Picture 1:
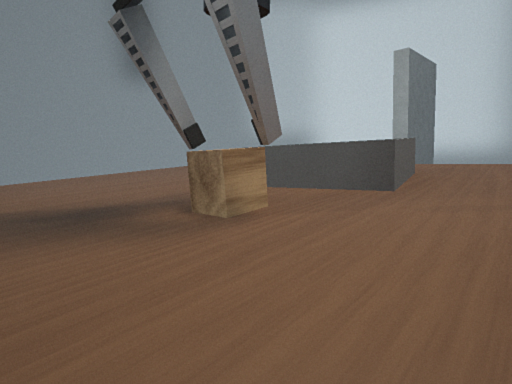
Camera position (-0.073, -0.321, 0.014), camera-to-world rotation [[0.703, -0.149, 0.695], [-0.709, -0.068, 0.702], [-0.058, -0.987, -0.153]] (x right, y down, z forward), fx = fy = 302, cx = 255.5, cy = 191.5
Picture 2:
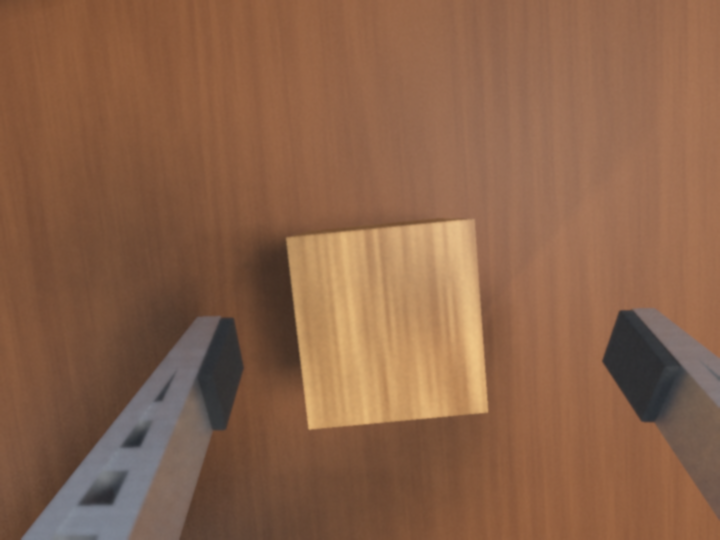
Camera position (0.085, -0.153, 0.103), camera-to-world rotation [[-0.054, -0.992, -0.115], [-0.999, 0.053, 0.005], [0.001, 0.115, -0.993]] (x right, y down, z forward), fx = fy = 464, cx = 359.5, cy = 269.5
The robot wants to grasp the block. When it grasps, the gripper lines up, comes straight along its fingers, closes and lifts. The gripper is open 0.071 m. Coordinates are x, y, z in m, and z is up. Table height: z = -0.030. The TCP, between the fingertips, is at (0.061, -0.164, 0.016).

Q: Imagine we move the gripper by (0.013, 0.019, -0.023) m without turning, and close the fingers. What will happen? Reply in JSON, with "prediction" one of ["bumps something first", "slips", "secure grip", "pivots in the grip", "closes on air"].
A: {"prediction": "secure grip"}

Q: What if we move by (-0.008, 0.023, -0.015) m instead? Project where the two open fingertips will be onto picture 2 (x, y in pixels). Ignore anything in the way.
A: (158, 362) and (470, 356)

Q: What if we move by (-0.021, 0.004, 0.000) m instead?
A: (228, 445) and (587, 438)

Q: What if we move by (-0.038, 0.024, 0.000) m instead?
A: (136, 530) and (487, 523)

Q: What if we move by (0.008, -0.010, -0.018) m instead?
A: (298, 284) and (610, 278)

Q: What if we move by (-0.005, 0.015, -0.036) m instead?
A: (219, 325) and (481, 320)

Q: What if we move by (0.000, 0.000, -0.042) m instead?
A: (277, 302) and (529, 297)
